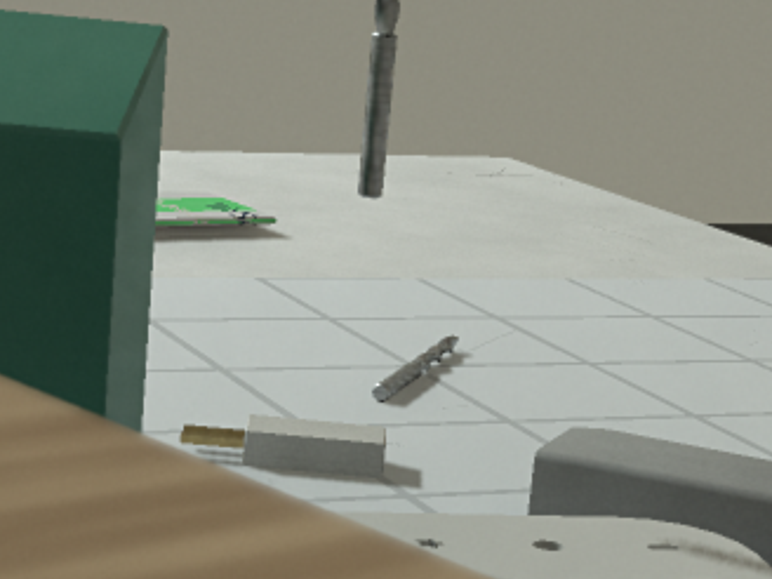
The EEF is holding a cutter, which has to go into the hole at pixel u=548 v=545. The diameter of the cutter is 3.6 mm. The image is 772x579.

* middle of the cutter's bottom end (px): (369, 196)
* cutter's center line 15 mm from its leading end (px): (379, 92)
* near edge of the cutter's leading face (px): (368, 198)
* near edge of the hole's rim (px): (548, 550)
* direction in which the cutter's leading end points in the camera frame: [-0.10, 0.95, 0.29]
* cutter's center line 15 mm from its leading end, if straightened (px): (379, 92)
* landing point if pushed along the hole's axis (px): (345, 459)
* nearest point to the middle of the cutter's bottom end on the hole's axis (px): (582, 259)
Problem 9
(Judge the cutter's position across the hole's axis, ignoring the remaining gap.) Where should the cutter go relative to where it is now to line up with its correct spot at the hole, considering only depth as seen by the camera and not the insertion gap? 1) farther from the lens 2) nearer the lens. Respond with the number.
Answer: 2
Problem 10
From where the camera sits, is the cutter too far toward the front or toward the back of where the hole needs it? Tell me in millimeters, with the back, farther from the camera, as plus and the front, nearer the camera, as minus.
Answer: +32.3 mm
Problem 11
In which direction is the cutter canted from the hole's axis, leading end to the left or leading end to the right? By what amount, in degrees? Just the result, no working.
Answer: 0 degrees
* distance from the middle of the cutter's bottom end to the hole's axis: 44.1 mm
